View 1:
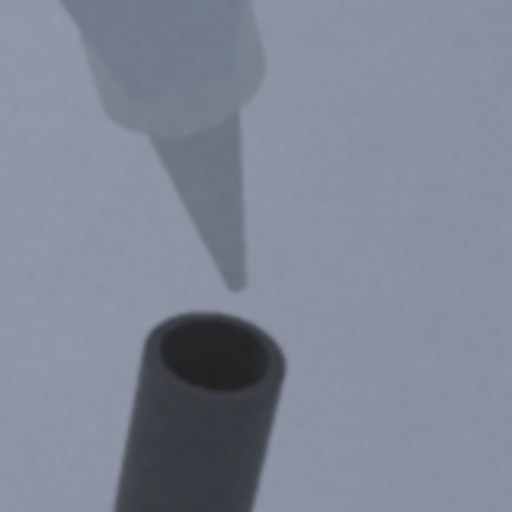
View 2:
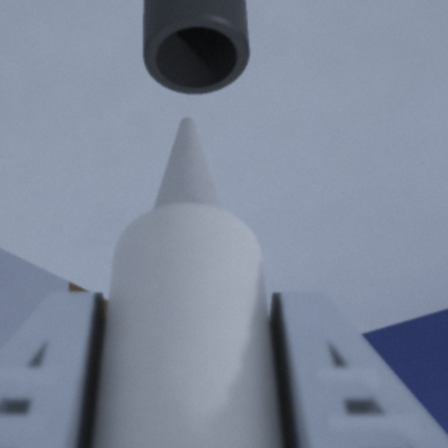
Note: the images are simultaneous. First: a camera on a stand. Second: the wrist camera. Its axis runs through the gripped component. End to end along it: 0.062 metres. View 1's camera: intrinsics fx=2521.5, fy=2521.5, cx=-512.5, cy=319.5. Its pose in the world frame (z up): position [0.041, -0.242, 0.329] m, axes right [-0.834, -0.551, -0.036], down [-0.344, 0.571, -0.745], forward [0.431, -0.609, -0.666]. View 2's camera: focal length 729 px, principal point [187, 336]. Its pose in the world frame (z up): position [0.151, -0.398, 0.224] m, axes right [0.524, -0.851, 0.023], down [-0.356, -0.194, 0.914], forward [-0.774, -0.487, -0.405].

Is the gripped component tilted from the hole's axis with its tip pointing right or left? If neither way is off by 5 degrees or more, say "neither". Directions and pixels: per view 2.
neither
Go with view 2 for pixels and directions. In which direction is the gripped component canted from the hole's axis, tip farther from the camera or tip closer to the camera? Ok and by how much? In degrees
20 degrees farther
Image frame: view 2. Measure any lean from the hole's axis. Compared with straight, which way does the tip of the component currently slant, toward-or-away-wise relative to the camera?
Away from the camera
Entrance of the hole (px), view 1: [215, 355]
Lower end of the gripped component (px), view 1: [237, 285]
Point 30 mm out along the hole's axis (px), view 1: [264, 123]
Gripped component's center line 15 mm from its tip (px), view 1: [208, 177]
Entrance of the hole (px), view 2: [196, 58]
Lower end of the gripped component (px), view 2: [187, 124]
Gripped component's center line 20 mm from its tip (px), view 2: [187, 218]
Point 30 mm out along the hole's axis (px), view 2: [203, 251]
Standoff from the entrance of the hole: 0.0108 m
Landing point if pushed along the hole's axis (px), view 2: [185, 60]
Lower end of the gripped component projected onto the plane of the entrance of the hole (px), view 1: [220, 364]
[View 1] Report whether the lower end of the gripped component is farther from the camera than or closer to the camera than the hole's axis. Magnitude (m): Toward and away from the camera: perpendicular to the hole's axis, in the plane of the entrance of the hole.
0.0013 m closer
